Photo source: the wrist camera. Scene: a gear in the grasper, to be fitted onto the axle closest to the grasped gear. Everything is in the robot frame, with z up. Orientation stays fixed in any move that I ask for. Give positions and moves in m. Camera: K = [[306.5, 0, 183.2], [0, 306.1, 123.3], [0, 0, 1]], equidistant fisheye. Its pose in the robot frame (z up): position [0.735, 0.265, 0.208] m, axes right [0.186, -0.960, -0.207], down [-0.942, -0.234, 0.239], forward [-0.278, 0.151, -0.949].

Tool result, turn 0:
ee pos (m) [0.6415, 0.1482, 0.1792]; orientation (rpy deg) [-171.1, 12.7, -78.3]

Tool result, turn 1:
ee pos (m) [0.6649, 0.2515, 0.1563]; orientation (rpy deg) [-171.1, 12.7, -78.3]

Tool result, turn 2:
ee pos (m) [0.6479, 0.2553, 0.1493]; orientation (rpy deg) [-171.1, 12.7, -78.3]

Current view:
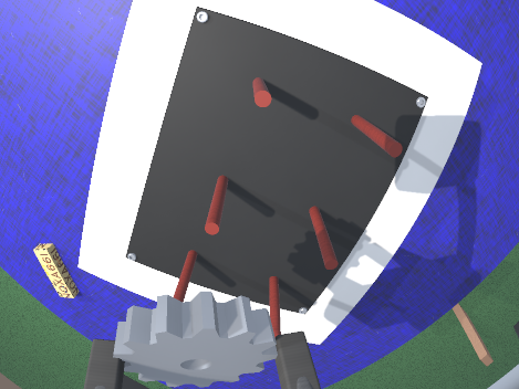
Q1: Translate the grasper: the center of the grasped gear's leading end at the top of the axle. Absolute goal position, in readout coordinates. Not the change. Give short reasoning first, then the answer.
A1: Now at [0.6479, 0.2553, 0.1493]
Move by [0.0013, 0.0032, -0.0625]
x: 0.6479 + 0.0013 = 0.6492
y: 0.2553 + 0.0032 = 0.2585
z: 0.1493 - 0.0625 = 0.0868
So: [0.6492, 0.2585, 0.0868]

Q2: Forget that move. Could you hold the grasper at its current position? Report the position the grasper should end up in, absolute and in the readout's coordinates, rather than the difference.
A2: [0.6479, 0.2553, 0.1493]
